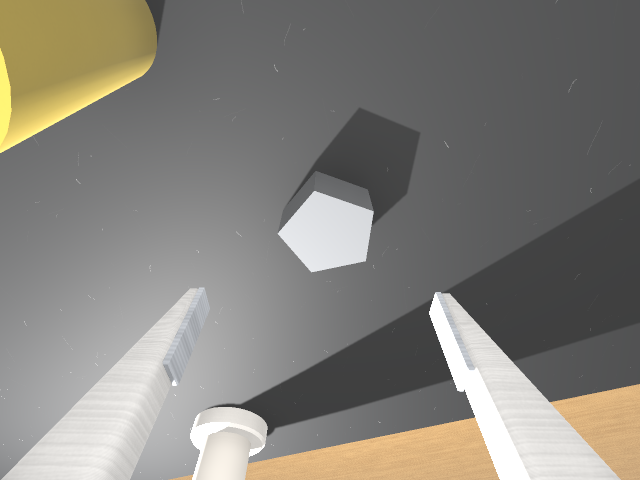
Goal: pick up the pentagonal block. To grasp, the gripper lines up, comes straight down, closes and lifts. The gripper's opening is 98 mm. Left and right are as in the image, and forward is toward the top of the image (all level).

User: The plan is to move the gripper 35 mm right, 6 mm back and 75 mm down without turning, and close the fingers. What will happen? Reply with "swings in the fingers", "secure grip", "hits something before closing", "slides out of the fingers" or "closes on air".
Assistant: hits something before closing
